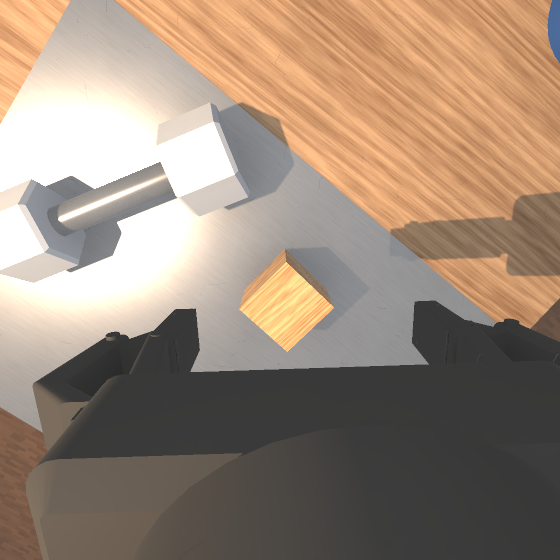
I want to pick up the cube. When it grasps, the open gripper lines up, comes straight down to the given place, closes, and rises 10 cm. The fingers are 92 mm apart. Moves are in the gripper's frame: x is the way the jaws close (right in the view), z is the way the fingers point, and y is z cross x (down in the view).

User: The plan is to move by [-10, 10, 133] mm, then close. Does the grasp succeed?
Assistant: No

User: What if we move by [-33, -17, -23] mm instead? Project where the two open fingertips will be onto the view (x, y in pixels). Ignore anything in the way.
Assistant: [89, 314] and [345, 305]

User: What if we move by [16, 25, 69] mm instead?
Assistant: [249, 322] and [399, 317]

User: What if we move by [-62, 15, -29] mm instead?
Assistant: [16, 404] and [267, 396]

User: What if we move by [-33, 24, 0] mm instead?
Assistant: [129, 381] and [336, 374]
